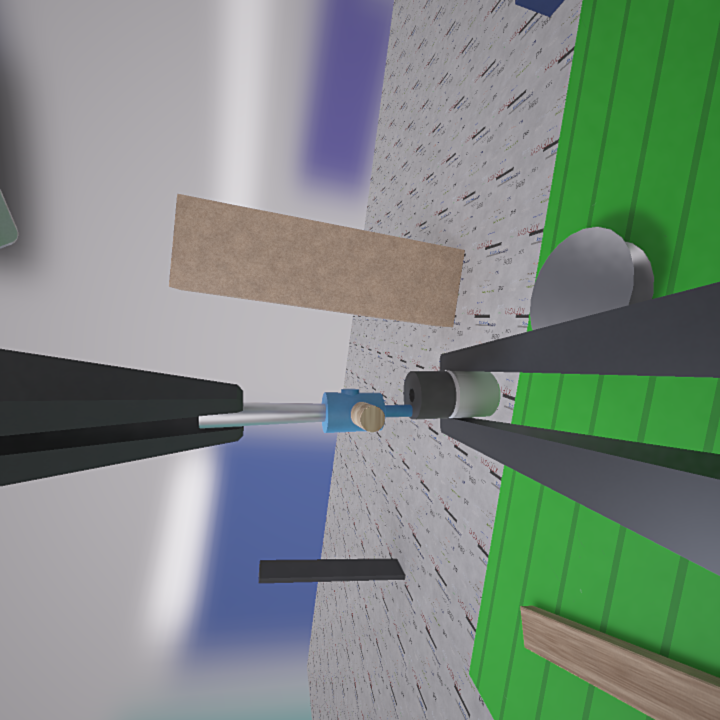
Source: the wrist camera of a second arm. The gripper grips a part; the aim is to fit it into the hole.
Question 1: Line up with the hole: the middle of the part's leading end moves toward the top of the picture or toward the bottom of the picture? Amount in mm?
4.4 mm up
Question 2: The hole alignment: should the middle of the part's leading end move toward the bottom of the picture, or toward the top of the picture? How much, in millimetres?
4.4 mm up
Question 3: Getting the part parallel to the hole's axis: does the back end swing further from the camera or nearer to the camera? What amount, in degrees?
1 degree further
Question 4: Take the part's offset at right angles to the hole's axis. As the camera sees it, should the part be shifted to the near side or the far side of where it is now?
the near side
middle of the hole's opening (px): x=411, y=395
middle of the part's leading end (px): x=410, y=410
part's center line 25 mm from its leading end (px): x=325, y=412
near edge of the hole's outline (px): x=414, y=394
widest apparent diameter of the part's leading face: 12 px
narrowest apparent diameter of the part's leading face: 5 px
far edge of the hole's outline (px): x=409, y=395
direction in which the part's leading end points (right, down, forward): [0.97, 0.01, 0.26]
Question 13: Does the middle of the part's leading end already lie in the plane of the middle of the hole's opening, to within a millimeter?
yes
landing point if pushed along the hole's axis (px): x=411, y=410
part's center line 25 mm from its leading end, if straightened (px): x=324, y=413
